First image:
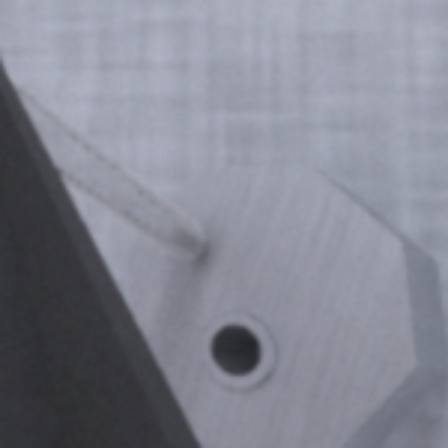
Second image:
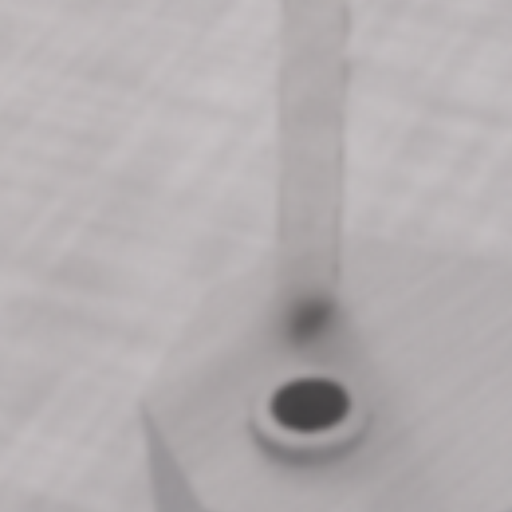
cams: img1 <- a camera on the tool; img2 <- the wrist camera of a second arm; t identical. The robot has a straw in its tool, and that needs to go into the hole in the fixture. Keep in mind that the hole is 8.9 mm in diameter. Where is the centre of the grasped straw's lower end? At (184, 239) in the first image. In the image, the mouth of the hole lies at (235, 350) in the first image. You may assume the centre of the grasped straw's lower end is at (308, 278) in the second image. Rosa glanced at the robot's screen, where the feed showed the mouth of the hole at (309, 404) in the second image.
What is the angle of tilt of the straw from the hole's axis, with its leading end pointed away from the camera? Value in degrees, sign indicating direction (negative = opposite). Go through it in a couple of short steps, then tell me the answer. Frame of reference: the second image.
Leading end at (308, 278)
30 mm back along its center line: (313, 54)
If it were straight, that would be at (291, 63)
The difference has a component of 7.8 px away from the camera
At about 5.39 px/mm, that's 7.8 / 5.39 = 1.4 mm
Its rear end leans asin(1.4 / 30) = 3° that way, so its leading end points toward the camera
Answer: -3

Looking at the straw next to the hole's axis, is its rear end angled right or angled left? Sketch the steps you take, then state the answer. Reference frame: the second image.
Leading end at (308, 278)
30 mm back along its center line: (313, 54)
If it were straight, that would be at (291, 63)
The difference has a component of 23.0 px right
At about 9.36 px/mm, that's 23.0 / 9.36 = 2.5 mm
Its rear end leans asin(2.5 / 30) = 5° that way, so its leading end points left
Answer: right

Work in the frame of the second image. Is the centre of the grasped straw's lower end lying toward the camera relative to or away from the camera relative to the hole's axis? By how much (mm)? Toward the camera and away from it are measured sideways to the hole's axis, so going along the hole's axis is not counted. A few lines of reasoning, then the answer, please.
The second image: leading end at (308, 278), hole at (309, 404)
The first image: leading end at (184, 239), hole at (235, 350)
Let g be the gap along the axis, d the offset away from the second image's camera, and s the offset to the right in the second image
s ≈ 0.9 mm
In the second image it looks 14.4 mm out along the axis: 0.73 g + 0.68 d = 14.4
In the first image it looks -18.3 mm across the axis (down is positive): -0.87 d - 0.5 s = -18.3
Solving: g = 0.6 mm, d = 20.5 mm
Answer: away, 20.5 mm
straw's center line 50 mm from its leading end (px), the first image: (106, 183)
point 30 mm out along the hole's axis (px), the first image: (186, 344)
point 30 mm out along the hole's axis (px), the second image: (292, 186)
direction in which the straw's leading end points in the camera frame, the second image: [-0.01, 0.79, 0.62]
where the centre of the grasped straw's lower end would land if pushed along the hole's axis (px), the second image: (308, 282)
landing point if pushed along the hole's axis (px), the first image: (185, 240)

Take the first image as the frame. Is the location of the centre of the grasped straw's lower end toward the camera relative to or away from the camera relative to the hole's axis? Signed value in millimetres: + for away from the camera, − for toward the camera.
+11.8

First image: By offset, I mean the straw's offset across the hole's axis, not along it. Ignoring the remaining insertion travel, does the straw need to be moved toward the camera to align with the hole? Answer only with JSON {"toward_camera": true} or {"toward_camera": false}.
{"toward_camera": true}
